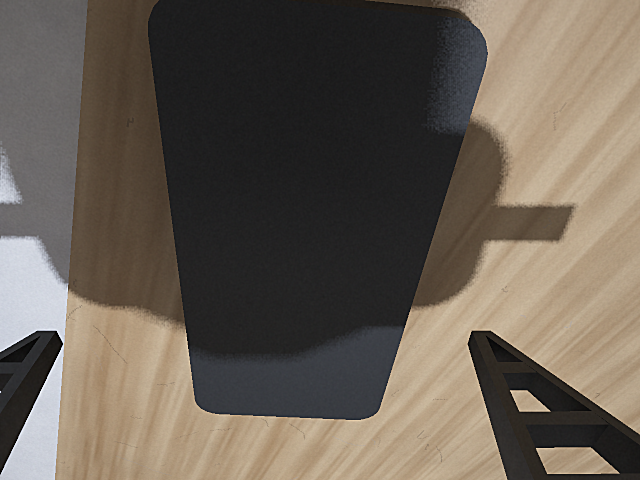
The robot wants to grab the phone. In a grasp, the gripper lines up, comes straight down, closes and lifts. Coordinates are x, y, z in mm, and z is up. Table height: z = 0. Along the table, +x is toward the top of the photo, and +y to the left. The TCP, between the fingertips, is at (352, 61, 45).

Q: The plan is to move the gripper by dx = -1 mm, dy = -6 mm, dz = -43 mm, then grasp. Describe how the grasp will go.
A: It's held firmly, and lifts cleanly.

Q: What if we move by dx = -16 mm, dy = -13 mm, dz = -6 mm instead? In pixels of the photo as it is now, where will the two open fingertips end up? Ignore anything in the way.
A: (148, 359) and (502, 359)
